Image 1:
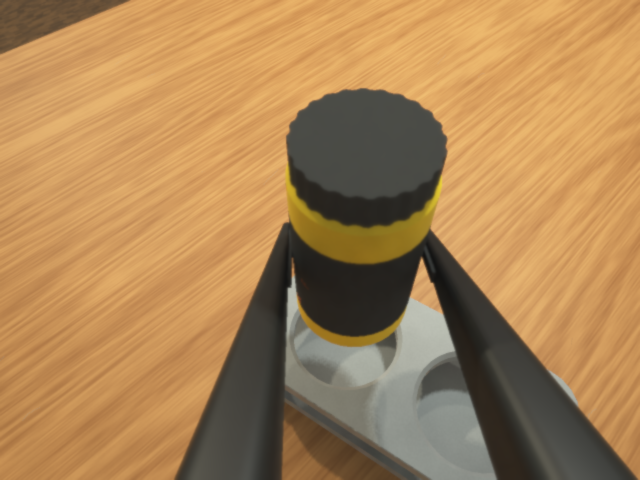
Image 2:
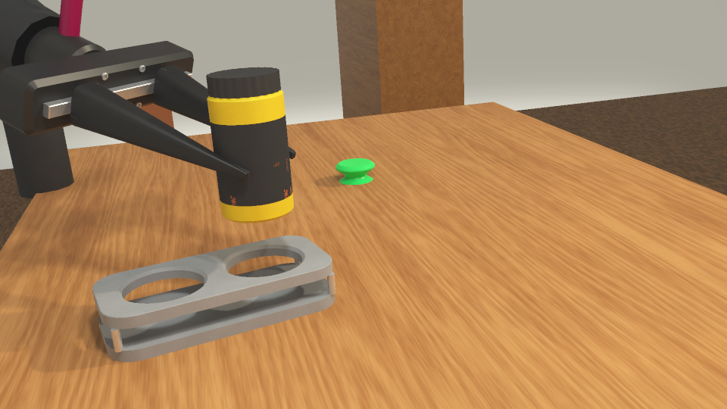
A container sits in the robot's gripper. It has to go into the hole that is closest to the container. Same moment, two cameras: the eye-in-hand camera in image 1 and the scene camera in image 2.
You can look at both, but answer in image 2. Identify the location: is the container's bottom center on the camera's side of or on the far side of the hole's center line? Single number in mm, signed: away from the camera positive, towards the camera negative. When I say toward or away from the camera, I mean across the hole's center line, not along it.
-1.4
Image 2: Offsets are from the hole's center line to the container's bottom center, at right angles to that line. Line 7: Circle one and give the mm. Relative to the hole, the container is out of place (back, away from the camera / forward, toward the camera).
Forward, toward the camera, 1.4 mm
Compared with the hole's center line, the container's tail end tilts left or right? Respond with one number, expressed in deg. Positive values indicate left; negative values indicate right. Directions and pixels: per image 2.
0
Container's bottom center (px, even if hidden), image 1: [351, 297]
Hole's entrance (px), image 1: [345, 334]
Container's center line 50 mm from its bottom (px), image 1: [358, 227]
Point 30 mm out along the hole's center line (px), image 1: [348, 304]
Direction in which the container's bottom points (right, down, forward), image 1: [0.01, 0.59, 0.81]
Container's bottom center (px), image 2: [258, 211]
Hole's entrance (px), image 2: [263, 260]
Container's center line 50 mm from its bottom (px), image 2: [249, 137]
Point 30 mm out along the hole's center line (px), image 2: [259, 217]
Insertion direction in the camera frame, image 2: [0.06, 0.95, 0.32]
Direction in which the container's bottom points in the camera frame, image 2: [0.06, 0.95, 0.31]
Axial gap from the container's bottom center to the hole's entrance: 34.6 mm
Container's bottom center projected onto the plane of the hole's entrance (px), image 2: [263, 260]
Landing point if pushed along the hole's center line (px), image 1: [348, 332]
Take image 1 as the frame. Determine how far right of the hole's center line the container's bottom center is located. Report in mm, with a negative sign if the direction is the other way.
1.0
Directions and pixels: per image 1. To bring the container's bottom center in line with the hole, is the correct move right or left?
Left
